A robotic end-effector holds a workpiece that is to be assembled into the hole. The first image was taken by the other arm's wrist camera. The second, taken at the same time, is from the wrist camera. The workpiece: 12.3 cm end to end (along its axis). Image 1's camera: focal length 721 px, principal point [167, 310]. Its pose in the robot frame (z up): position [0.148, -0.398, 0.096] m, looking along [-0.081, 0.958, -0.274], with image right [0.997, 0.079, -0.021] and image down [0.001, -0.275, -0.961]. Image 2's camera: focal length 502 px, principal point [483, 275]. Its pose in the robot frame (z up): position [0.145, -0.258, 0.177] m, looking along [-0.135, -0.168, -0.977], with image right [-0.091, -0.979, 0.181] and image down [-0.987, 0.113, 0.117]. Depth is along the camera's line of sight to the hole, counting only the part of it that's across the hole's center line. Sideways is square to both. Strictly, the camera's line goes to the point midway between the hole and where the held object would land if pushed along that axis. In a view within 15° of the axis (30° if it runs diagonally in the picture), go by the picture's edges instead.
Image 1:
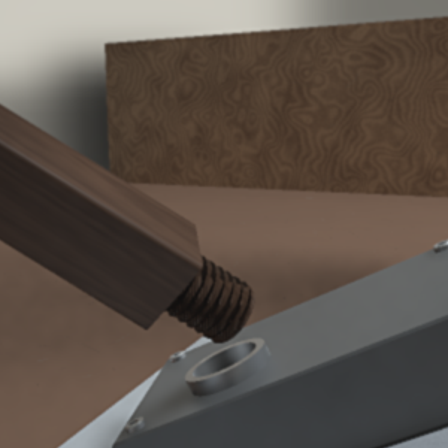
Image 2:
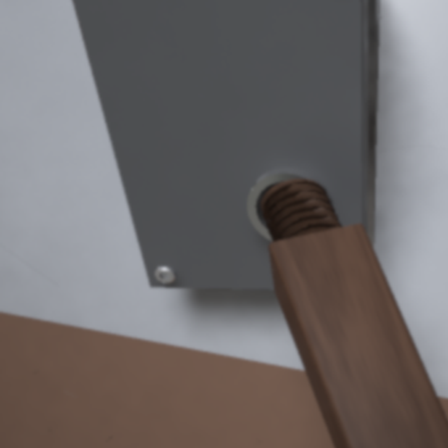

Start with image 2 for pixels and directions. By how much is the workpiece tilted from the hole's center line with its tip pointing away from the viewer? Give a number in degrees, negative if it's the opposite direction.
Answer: -14

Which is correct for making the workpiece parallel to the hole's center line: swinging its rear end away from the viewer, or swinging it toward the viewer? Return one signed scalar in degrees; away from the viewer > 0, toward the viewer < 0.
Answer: -14

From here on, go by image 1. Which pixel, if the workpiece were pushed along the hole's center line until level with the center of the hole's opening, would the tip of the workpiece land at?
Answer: [251, 351]

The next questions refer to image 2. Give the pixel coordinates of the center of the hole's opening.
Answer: [290, 211]

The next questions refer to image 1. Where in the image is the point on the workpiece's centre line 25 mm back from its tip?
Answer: [147, 261]

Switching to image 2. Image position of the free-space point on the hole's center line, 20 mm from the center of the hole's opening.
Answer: [274, 249]

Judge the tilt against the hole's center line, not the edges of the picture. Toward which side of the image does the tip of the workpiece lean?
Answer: Left

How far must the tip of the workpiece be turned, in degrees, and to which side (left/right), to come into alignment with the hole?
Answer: 31 degrees, right

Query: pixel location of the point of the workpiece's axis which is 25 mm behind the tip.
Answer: [327, 283]

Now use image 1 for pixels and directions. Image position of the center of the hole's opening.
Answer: [224, 359]

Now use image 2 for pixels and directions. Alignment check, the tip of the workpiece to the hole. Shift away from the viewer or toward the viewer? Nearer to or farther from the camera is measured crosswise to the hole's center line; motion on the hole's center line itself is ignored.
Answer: away

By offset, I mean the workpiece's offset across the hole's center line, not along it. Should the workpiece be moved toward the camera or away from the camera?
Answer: away from the camera

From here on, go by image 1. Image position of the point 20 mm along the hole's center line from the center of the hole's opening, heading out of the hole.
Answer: [187, 286]

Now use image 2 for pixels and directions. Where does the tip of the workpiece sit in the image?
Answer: [294, 200]

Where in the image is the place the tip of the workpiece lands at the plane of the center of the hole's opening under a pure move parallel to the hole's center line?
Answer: [300, 184]

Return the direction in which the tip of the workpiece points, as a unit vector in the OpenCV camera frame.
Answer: [-0.45, -0.79, 0.41]

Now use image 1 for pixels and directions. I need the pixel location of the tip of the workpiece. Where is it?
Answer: [234, 315]
